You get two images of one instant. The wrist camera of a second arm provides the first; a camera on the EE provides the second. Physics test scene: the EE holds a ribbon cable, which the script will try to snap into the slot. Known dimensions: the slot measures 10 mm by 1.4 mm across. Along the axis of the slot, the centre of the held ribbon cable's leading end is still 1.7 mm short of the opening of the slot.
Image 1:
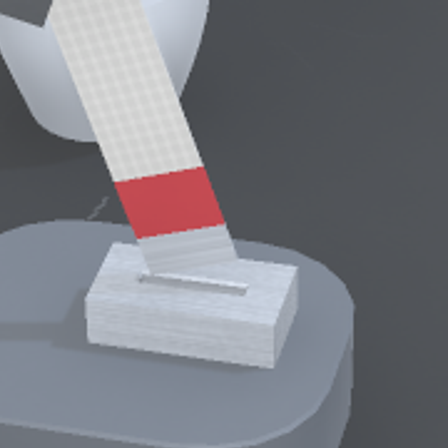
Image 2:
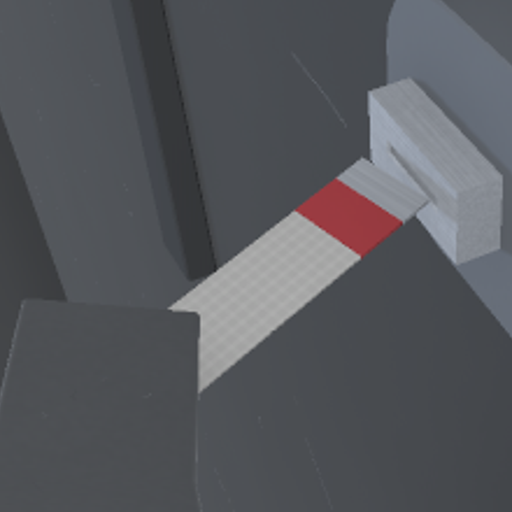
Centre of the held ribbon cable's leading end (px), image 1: [194, 267]
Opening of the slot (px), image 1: [192, 282]
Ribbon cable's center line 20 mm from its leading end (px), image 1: [119, 74]
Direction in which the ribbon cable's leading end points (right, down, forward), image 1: [0.34, 0.76, 0.55]
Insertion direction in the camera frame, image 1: [0.03, 0.71, 0.70]
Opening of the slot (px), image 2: [410, 175]
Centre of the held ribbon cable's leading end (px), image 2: [395, 179]
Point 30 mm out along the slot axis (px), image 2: [134, 272]
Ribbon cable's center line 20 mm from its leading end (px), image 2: [253, 292]
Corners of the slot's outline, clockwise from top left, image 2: [387, 142], [435, 199], [435, 210], [387, 152]
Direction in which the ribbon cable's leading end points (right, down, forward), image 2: [0.73, -0.48, 0.48]
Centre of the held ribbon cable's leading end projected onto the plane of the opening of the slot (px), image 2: [409, 174]
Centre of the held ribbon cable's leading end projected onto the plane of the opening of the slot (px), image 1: [195, 282]
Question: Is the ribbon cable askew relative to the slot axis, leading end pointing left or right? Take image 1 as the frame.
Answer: Right
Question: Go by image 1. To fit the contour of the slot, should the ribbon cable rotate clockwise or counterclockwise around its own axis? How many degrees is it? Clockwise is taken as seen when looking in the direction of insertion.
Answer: Counterclockwise, 2.9°
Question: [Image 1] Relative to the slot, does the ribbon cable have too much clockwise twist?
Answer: Yes.
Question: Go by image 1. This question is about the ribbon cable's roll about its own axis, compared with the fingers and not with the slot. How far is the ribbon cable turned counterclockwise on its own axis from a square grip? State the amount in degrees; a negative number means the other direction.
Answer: 0.7
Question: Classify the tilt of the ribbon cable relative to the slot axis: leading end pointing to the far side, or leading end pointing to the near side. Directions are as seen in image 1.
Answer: Near side
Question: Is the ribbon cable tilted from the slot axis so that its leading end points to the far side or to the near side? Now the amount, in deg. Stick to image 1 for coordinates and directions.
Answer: Near side, 9.0°
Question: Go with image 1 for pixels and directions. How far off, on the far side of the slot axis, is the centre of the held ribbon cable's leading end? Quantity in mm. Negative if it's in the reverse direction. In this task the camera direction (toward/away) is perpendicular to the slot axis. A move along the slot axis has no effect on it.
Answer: 0.0
